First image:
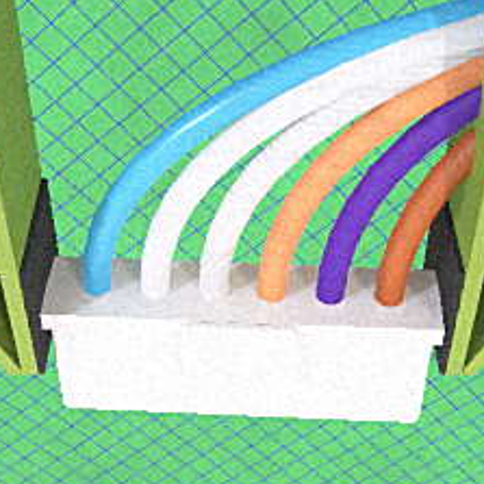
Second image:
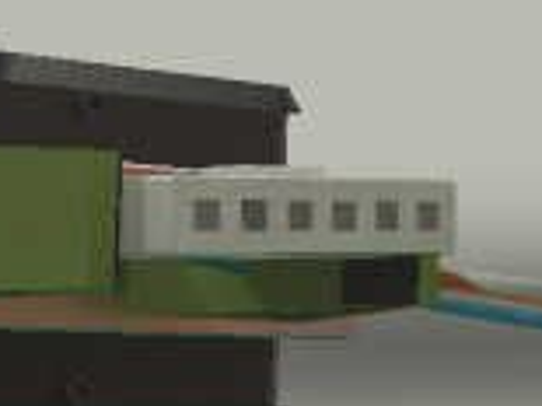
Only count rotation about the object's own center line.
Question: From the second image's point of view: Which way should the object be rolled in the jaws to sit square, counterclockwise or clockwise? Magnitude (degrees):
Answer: Clockwise, 3 degrees

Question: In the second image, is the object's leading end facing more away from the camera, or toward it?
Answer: Toward

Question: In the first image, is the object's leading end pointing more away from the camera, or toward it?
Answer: Away

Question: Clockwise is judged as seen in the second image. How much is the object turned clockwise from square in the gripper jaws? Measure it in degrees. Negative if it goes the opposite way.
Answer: -3

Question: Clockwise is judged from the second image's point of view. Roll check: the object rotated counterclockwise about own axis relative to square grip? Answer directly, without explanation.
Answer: Yes
